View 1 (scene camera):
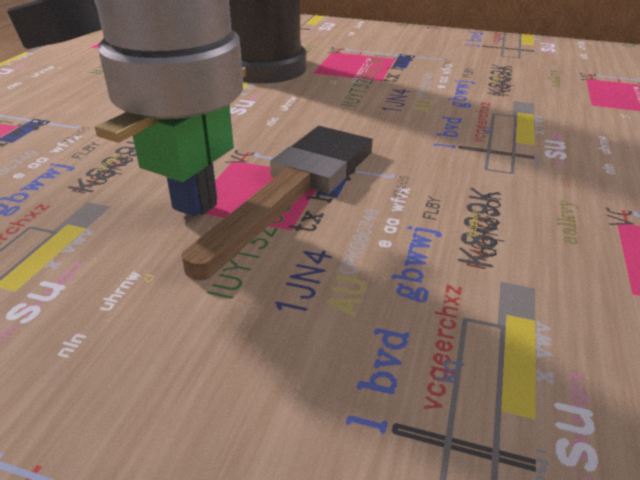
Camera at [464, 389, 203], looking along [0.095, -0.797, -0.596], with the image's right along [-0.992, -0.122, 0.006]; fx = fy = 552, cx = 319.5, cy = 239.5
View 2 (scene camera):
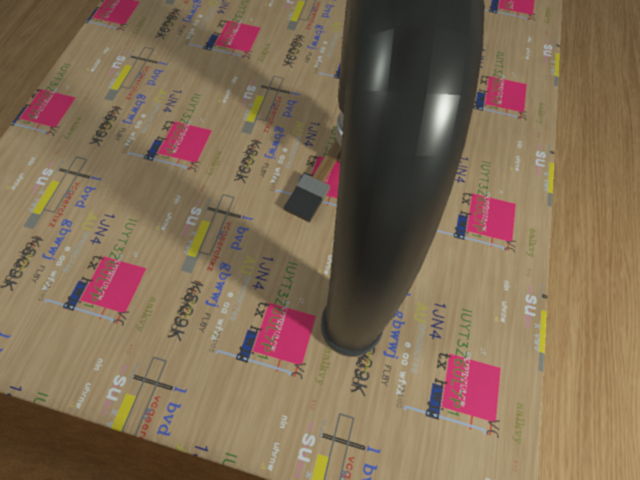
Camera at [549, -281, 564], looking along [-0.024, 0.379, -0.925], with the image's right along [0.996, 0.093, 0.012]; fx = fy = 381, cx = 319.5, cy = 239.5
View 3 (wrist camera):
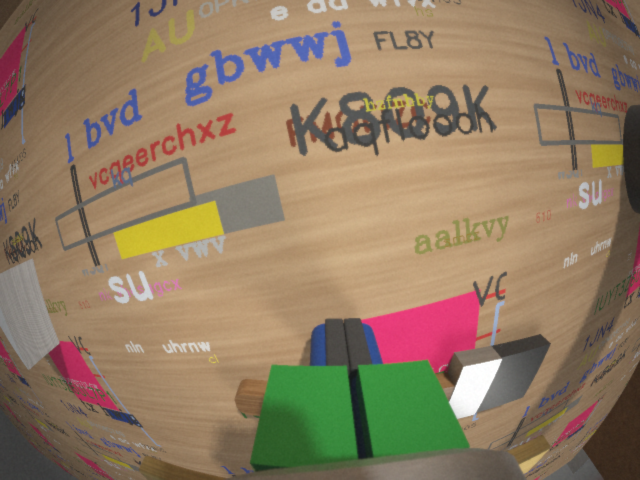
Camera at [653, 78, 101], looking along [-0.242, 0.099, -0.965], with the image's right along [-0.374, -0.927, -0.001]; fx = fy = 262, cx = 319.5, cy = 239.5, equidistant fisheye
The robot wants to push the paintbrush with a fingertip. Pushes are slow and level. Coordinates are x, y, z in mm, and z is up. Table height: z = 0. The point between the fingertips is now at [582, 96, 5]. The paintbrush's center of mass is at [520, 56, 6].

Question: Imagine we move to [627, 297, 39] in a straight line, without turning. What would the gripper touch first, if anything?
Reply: Nothing
